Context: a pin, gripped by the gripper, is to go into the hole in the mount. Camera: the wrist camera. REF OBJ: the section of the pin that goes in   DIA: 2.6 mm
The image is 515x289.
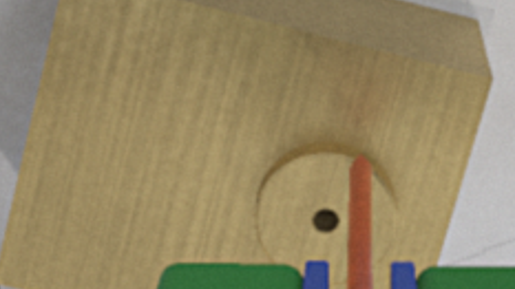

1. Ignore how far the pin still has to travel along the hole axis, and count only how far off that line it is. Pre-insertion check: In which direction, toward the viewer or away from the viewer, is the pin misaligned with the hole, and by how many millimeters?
Toward the viewer, 8 mm

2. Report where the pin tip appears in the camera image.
[360, 155]

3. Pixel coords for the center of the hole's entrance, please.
[325, 221]

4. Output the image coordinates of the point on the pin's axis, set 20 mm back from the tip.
[360, 234]

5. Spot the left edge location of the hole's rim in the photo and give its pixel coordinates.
[312, 221]

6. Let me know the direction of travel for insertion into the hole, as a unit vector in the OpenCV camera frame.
[0.00, -0.21, 0.98]

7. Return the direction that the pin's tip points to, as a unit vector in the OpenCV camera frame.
[0.01, -0.22, 0.98]

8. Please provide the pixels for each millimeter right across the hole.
8.5

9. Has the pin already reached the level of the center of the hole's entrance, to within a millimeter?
Yes

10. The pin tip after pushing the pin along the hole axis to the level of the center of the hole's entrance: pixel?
[360, 155]

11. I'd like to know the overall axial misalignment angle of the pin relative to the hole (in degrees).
0.4
